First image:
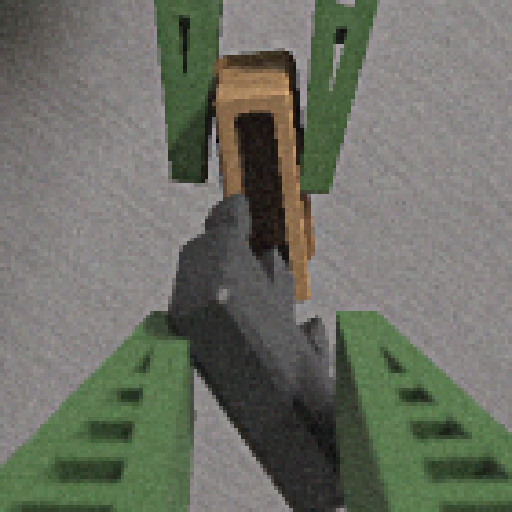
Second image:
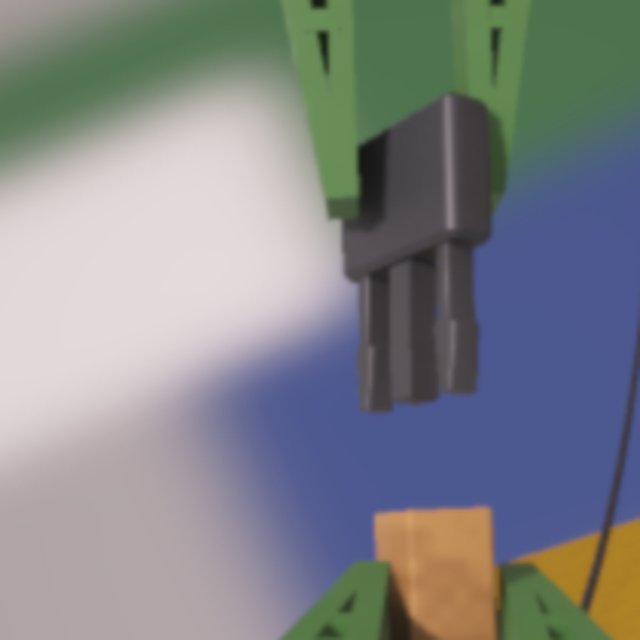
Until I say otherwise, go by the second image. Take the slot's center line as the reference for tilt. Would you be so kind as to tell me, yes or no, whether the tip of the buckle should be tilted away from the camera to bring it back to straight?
Yes
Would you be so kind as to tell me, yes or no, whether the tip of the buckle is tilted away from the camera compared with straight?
No
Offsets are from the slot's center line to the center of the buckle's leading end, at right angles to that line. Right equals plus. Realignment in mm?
1.0 mm
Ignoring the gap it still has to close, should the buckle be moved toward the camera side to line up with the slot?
Yes
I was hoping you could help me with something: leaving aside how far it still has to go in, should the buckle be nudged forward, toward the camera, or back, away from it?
forward
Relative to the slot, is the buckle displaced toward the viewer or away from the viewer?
Away from the viewer
